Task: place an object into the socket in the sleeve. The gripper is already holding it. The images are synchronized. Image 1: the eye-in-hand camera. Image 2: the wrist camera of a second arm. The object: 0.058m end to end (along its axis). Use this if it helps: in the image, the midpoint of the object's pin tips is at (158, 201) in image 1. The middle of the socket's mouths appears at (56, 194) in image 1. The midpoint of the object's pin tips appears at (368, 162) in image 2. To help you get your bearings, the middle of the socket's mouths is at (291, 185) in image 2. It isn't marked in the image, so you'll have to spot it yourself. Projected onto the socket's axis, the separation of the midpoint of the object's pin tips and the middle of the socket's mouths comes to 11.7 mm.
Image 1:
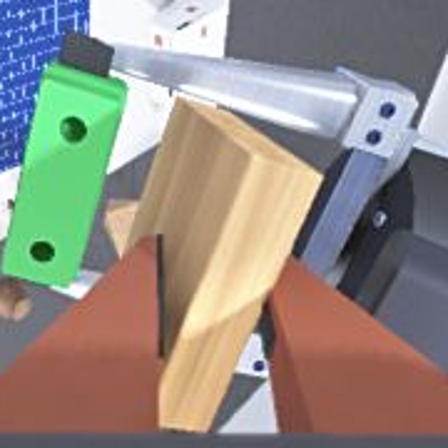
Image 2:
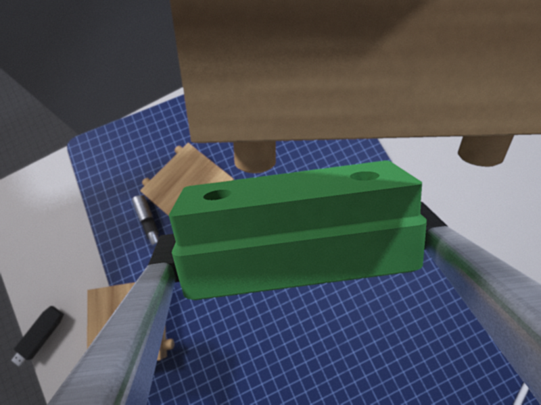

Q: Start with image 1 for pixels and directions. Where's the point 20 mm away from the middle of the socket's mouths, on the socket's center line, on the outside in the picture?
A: (46, 223)

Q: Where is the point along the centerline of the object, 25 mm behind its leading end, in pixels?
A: (181, 238)

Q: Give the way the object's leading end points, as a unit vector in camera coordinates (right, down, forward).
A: [-0.22, -0.46, 0.86]

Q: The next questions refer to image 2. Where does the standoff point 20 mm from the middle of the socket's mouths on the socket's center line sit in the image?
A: (283, 104)

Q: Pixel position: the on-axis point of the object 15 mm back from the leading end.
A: (384, 67)

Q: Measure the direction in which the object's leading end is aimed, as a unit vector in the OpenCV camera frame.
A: [0.01, 0.83, 0.55]

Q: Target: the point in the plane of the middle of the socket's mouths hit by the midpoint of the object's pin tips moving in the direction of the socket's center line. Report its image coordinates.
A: (367, 224)

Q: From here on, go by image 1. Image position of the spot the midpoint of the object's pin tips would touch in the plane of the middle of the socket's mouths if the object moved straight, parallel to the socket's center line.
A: (157, 185)

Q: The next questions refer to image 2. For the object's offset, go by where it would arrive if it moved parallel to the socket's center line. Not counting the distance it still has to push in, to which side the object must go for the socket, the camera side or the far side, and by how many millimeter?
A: To the far side, 23.6 mm.

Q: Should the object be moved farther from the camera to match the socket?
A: Yes

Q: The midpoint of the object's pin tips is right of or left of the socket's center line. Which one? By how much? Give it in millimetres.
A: 15.6 mm right

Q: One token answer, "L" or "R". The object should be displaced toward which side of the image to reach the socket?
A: L

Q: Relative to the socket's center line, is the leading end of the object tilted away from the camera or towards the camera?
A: away

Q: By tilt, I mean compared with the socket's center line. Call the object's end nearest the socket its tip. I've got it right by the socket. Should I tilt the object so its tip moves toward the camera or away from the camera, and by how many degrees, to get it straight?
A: Tip toward the camera, 9.4°

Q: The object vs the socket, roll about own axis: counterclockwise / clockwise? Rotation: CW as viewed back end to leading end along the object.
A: clockwise

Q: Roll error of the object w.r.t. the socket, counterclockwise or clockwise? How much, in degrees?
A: 1.7 deg clockwise

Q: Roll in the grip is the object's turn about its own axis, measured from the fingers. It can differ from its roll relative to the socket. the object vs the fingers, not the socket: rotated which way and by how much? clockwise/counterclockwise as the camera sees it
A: clockwise, 18.2°
